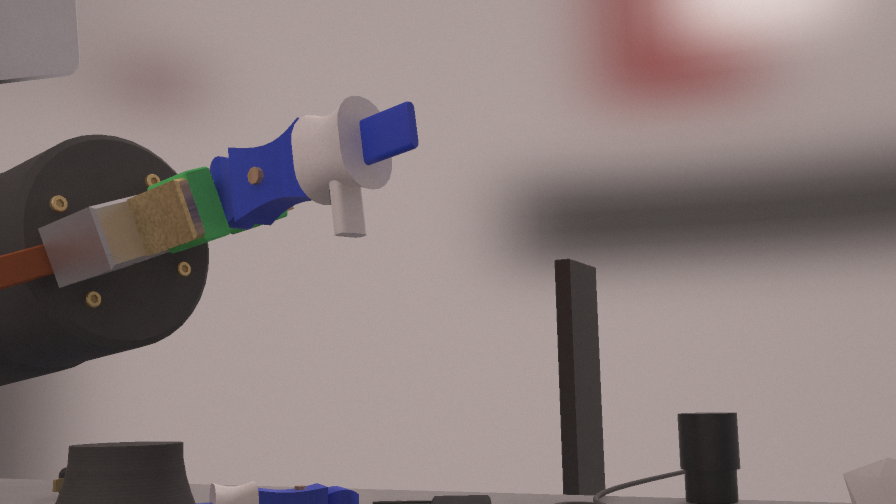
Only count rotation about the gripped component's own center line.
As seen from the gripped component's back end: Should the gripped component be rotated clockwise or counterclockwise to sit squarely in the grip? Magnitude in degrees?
Clockwise, 18°

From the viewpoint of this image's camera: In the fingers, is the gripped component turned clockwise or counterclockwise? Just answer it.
Clockwise

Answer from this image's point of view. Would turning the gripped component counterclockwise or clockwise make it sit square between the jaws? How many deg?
Counterclockwise, 18°

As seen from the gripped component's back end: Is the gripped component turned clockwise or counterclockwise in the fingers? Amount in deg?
Counterclockwise, 18°
